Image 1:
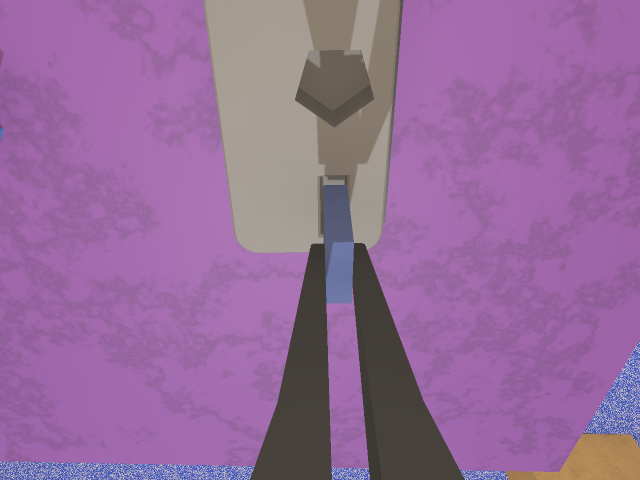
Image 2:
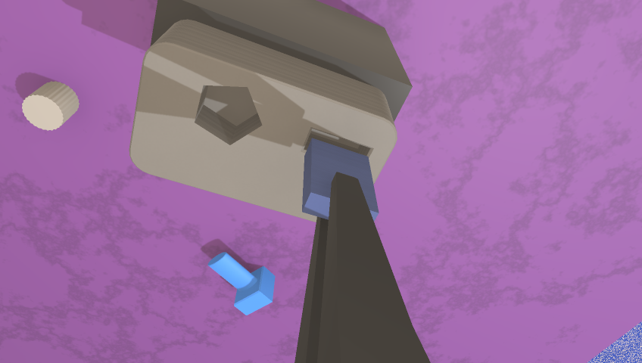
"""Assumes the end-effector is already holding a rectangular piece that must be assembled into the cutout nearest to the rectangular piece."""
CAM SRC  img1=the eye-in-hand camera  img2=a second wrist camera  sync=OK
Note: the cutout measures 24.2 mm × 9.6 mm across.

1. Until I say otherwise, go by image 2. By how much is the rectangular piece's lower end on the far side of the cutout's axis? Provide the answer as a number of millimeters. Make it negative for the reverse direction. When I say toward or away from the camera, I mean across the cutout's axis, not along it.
-0.5
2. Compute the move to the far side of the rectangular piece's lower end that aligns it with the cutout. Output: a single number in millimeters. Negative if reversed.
0.5
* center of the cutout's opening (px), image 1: (333, 207)
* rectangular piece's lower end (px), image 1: (334, 213)
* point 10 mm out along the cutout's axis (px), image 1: (334, 222)
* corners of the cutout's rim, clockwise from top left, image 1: (320, 177), (347, 177), (346, 235), (320, 235)
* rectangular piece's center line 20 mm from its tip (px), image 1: (337, 246)
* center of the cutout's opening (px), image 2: (337, 149)
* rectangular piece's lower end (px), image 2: (336, 156)
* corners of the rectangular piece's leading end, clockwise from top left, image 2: (311, 138), (368, 156), (359, 173), (304, 155)
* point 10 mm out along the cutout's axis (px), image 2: (338, 163)
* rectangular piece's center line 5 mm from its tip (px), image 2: (336, 163)
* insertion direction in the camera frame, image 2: [-0.01, -0.56, 0.83]
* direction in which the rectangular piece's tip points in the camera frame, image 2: [-0.01, -0.56, 0.83]
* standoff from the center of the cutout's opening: 5.5 mm
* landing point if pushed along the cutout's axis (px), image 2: (335, 148)
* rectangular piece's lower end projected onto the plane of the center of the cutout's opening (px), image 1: (334, 205)
